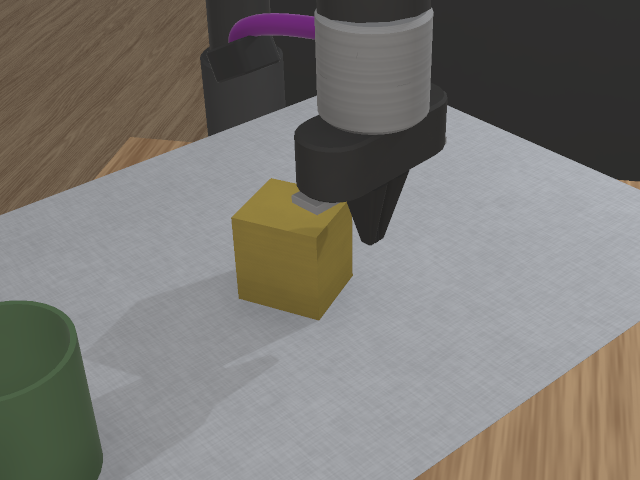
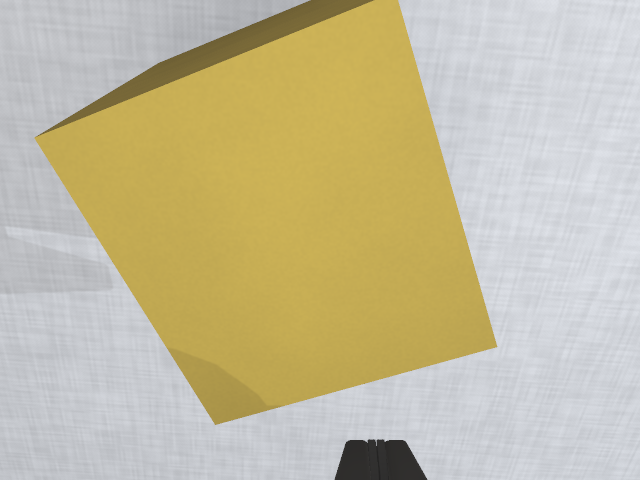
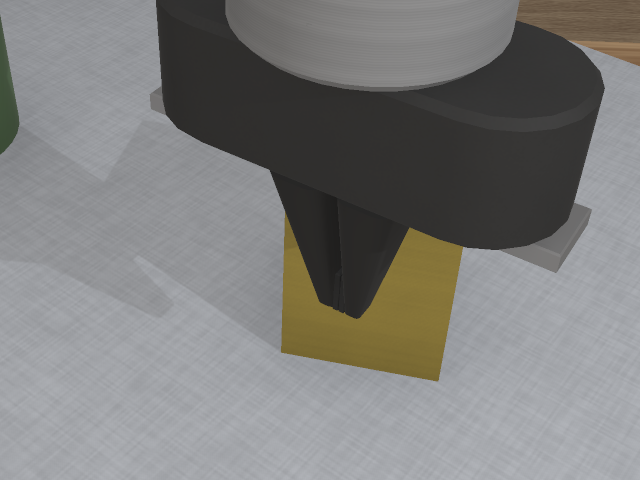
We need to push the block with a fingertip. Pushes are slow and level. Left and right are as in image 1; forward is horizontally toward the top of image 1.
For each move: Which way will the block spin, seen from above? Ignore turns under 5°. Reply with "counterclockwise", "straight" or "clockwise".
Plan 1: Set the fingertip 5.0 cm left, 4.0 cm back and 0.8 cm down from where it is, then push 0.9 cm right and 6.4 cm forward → counterclockwise
